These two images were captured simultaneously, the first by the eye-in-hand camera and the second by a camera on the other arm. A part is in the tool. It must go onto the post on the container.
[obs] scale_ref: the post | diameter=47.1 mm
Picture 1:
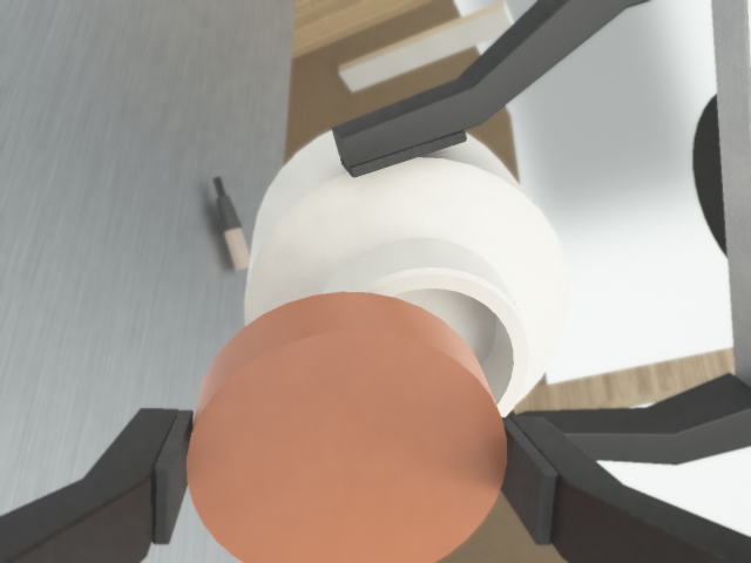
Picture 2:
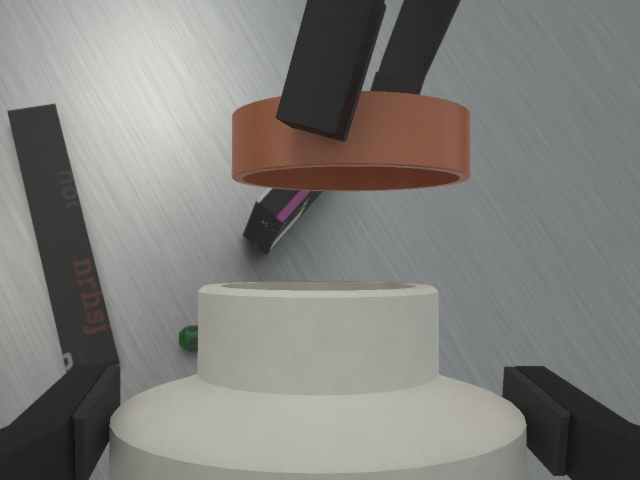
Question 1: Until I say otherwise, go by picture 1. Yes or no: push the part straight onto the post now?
No. Move the part 17 mm right and 7 mm to the far side. Then guide it straight on.
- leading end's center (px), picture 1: (344, 421)
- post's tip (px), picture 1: (424, 369)
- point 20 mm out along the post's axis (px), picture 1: (440, 425)
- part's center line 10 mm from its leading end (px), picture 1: (348, 456)
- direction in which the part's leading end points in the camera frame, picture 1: [-0.10, -0.43, 0.90]
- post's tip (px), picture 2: (318, 285)
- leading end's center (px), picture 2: (350, 180)
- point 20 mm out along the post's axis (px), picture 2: (318, 185)
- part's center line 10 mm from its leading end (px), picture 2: (350, 136)
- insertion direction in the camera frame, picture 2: [0.00, 1.00, -0.02]
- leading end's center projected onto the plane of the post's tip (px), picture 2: (350, 282)
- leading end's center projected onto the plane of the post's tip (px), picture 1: (338, 356)
